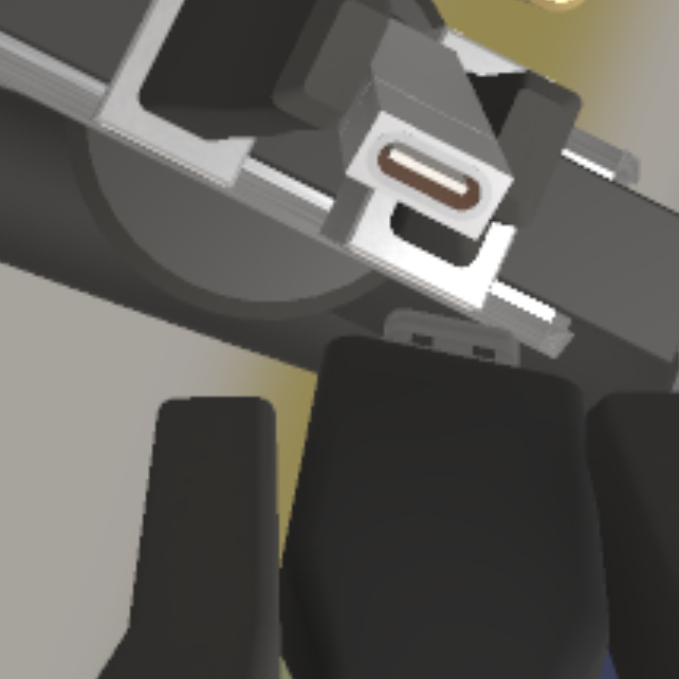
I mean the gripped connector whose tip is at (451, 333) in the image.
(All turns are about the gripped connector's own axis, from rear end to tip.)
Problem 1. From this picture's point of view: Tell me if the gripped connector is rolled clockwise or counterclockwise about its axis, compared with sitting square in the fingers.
Clockwise

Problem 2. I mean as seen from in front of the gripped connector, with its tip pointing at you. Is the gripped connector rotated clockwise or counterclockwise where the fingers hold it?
Counterclockwise

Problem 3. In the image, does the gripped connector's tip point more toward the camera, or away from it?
Away
